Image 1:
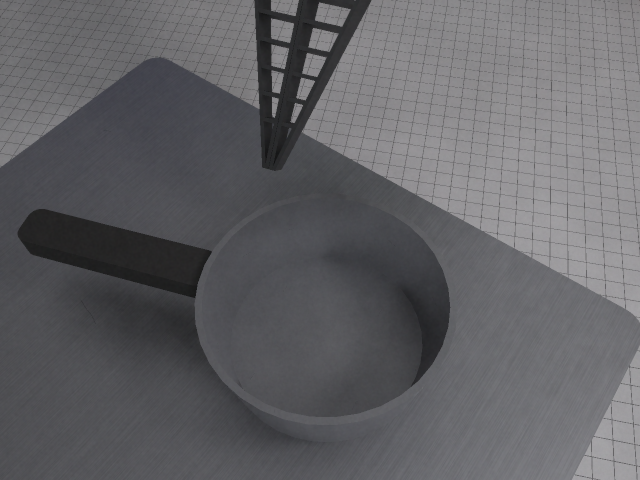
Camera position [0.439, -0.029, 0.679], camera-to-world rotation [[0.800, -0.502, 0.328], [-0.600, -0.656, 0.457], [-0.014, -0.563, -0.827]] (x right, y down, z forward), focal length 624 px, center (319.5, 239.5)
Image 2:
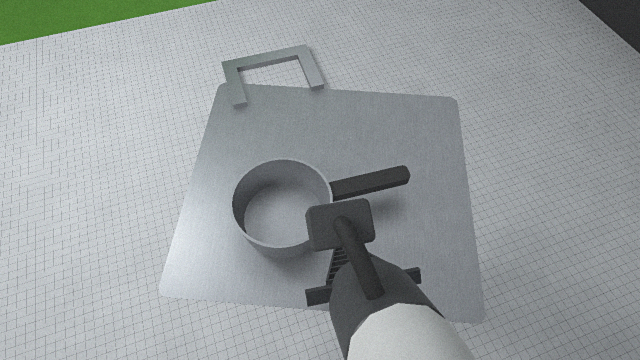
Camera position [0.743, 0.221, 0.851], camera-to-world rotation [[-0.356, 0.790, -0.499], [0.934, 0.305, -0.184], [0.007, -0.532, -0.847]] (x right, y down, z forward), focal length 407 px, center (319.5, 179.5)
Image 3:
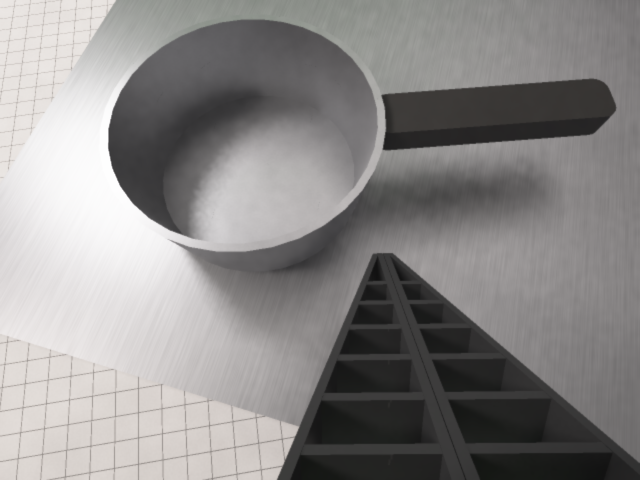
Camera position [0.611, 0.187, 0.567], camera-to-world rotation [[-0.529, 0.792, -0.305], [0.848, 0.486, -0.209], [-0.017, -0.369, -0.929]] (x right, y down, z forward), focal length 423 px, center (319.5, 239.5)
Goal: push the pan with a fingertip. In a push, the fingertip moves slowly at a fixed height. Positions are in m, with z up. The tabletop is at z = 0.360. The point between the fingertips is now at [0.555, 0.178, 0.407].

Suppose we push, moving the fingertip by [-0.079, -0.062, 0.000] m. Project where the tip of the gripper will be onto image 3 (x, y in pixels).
[349, 70]

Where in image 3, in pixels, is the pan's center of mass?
[269, 156]

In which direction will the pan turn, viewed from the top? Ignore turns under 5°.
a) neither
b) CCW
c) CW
b
